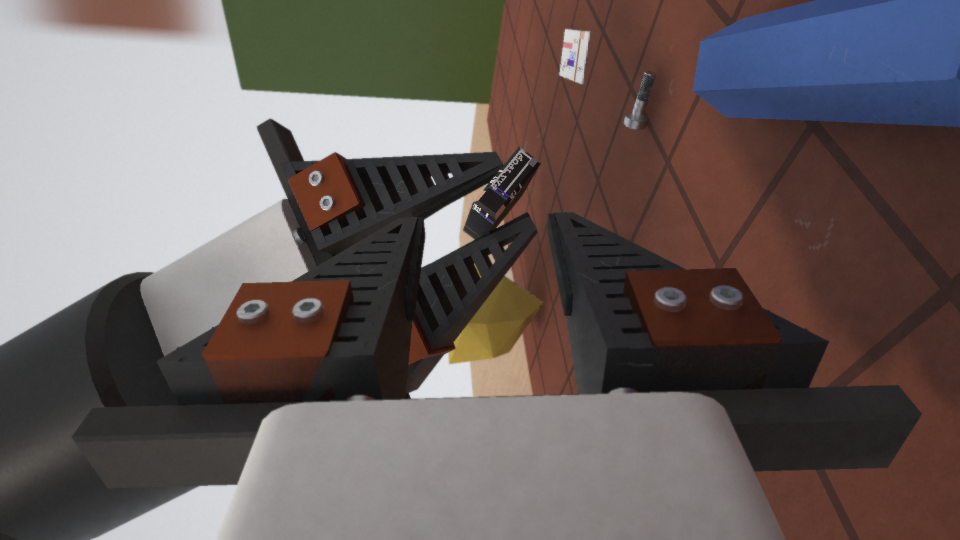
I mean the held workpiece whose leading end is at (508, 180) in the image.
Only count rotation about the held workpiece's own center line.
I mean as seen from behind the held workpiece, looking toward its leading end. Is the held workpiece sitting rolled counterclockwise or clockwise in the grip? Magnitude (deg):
Clockwise, 27 deg

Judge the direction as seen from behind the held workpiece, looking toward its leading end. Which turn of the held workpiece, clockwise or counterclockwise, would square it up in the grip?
Counterclockwise
